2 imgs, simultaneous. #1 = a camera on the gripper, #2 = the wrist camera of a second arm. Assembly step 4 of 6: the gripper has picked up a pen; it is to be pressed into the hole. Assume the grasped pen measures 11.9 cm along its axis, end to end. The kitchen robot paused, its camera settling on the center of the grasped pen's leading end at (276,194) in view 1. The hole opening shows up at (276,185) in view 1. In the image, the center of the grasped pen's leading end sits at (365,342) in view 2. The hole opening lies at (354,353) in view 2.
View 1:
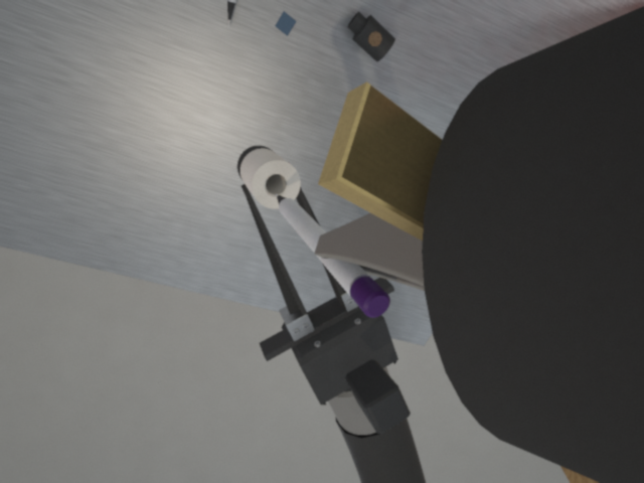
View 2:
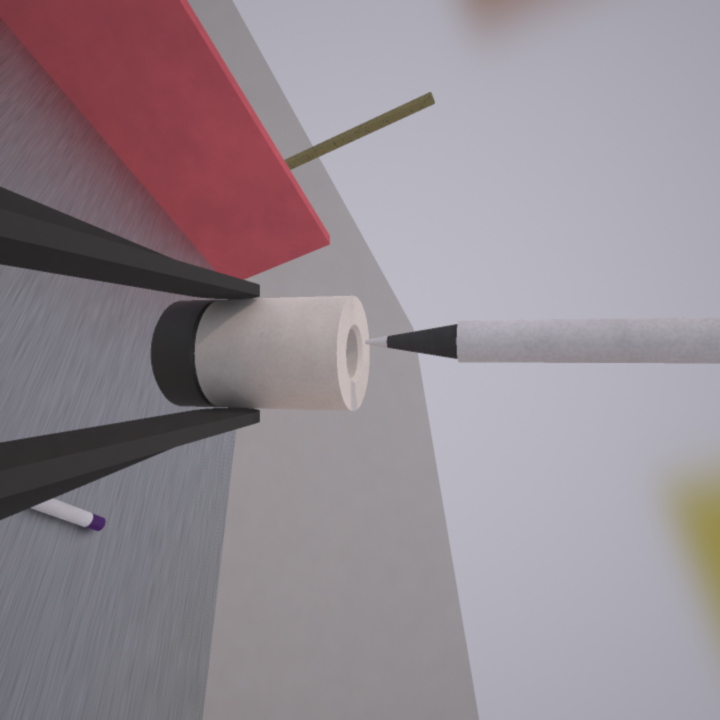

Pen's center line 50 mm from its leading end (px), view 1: (305,226)
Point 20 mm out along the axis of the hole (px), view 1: (286,195)
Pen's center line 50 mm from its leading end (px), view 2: (598,340)
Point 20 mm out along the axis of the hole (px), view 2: (438,353)
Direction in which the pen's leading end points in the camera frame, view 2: [-0.97, 0.00, 0.26]
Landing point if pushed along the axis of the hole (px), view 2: (350,342)
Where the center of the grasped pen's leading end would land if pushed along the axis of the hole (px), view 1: (275,193)
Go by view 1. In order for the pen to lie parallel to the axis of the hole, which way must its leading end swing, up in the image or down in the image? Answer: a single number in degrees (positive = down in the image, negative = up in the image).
0
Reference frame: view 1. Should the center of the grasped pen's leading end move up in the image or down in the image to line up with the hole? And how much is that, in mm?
Up, 4.4 mm
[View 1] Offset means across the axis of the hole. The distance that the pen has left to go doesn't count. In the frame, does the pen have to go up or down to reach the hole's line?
It has to go up in the frame.
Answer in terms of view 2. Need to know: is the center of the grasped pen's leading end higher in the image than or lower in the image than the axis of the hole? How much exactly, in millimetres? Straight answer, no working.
Higher, 2.7 mm
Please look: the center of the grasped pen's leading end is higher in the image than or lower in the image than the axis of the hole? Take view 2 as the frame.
Higher
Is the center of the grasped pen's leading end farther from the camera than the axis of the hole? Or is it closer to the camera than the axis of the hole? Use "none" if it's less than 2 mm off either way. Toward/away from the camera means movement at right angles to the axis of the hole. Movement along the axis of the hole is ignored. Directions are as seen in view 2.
Closer
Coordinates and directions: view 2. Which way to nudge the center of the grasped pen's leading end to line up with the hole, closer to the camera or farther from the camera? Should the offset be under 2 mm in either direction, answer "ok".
Farther
